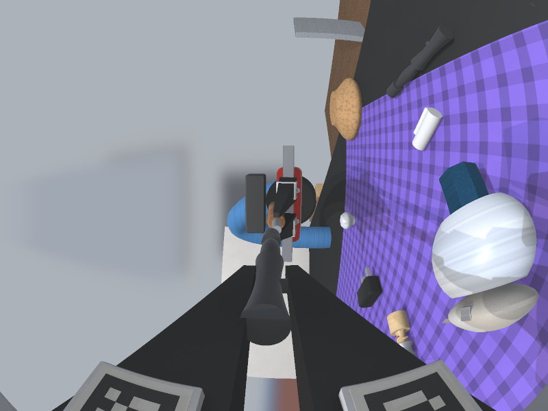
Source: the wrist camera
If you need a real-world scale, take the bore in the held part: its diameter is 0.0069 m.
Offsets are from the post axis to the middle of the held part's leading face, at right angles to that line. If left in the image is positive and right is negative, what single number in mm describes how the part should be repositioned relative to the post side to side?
-4 mm

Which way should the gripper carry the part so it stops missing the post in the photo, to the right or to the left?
It should carry it to the right.

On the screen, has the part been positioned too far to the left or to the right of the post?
It has been positioned too far to the left.

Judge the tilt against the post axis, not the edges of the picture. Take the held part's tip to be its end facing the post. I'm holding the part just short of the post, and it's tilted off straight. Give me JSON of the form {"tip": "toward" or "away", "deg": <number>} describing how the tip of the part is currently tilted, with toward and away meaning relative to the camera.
{"tip": "away", "deg": 8}
